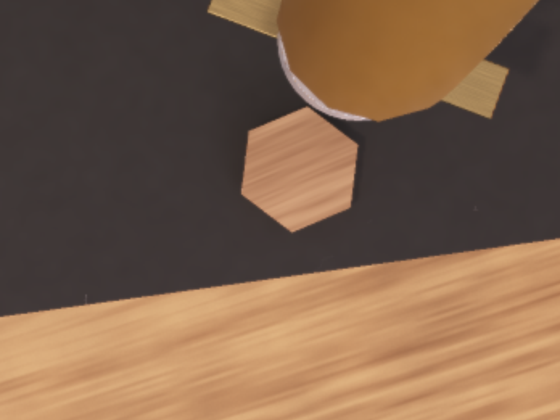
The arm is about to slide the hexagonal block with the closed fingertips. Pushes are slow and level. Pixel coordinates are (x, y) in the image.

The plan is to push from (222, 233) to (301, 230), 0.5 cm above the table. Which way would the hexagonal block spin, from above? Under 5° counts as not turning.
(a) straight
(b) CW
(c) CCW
c
